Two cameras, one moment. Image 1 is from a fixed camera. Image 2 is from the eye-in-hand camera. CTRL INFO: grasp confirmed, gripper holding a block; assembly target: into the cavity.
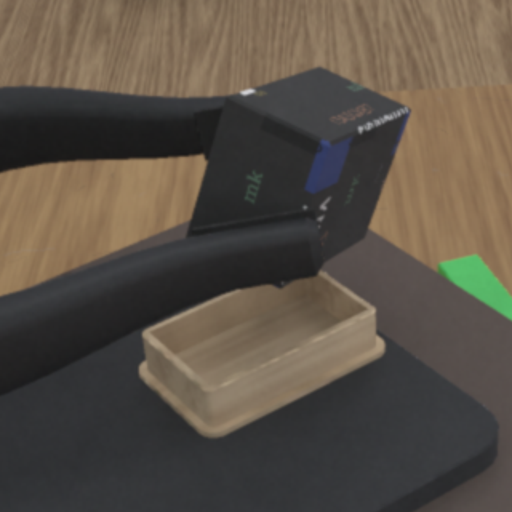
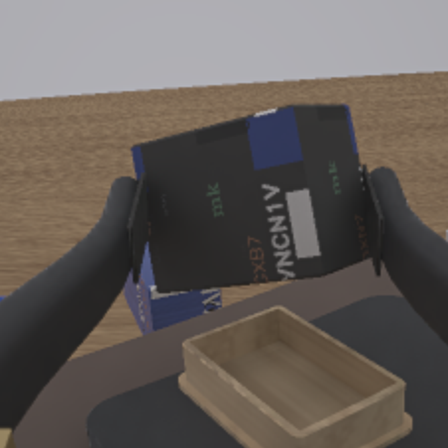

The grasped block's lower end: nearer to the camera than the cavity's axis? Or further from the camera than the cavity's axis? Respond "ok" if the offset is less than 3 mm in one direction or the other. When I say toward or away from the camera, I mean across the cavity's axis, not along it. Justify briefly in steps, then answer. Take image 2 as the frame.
Image 2: lower end at (265, 276), cavity at (287, 362)
Image 1: lower end at (278, 240), cavity at (258, 320)
Let g be the gap along the axis, d the offset away from image 2's camera, and s the offset to the right in image 2
s ≈ -3.8 mm
In image 2 it looks 18.8 mm out along the axis: 0.84 g + 0.54 d + 0.01 s = 18.8
In image 1 it looks 5.8 mm across the axis (right is positive): 1.0 d - 0.03 s = 5.8
Solving: g = 18.8 mm, d = 5.7 mm
Answer: Further

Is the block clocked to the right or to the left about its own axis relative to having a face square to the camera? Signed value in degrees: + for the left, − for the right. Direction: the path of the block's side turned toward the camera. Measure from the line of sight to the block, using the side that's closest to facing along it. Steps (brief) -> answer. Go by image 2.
Across its lower end, its midline runs from (192, 284) to (349, 266)
Square to the camera, that would run from (172, 292) to (358, 259)
So it's rolled about 34° to the left
Answer: 34

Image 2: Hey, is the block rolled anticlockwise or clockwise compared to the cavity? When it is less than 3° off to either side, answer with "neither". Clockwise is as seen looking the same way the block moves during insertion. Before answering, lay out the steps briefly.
Across its lower end, its midline runs from (192, 284) to (349, 266)
Matched to the cavity, that would run from (220, 277) to (320, 275)
So it's rolled about 25° anticlockwise
Answer: Anticlockwise

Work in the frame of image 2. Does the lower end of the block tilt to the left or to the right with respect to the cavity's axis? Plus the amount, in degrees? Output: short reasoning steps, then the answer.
Lower end at (265, 276)
30 mm back along its center line: (241, 140)
If it were straight, that would be at (256, 143)
The difference has a component of 16.3 px to the left
At about 4.76 px/mm, that's 16.3 / 4.76 = 3.4 mm
Its top leans asin(3.4 / 30) = 7° that way, so its lower end points to the right
Answer: Right, 7°

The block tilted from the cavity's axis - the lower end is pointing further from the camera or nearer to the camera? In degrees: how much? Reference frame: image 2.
Nearer, 21°

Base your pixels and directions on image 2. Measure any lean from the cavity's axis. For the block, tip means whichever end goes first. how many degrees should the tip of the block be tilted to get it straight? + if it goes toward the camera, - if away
-21°

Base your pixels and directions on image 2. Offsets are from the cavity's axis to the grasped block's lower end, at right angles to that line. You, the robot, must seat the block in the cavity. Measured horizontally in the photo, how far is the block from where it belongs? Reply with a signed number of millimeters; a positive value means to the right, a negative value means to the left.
-3.8 mm

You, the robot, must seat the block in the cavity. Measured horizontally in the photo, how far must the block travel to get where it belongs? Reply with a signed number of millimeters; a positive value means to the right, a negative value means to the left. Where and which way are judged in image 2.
+3.8 mm

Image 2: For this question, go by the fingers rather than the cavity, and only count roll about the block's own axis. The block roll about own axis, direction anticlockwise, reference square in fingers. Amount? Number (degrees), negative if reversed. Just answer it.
-34
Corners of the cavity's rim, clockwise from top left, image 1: (148, 332), (302, 262), (368, 309), (209, 385)
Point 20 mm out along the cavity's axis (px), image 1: (252, 246)
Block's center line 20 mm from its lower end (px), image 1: (305, 159)
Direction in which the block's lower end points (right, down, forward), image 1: [-0.27, 0.83, 0.49]
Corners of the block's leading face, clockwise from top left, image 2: (160, 293), (221, 275), (373, 257), (322, 276)
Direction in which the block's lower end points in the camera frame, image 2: [0.17, 0.98, -0.09]
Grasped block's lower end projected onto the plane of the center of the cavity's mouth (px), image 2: (270, 349)
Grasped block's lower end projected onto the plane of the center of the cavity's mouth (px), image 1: (283, 309)

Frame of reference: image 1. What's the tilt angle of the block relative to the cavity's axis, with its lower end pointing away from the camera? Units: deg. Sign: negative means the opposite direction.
-7

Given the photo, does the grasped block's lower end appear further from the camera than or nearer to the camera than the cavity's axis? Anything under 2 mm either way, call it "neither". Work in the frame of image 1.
Further

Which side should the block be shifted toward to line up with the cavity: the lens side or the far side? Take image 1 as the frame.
the lens side
